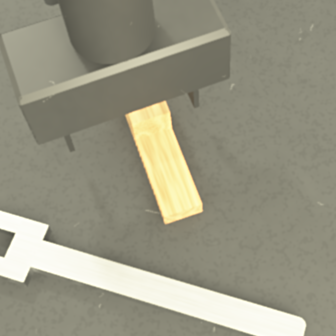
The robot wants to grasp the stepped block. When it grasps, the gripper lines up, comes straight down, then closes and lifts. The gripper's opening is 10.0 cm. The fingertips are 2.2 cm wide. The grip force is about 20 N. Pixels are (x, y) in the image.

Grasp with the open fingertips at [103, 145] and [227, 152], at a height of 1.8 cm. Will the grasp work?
No
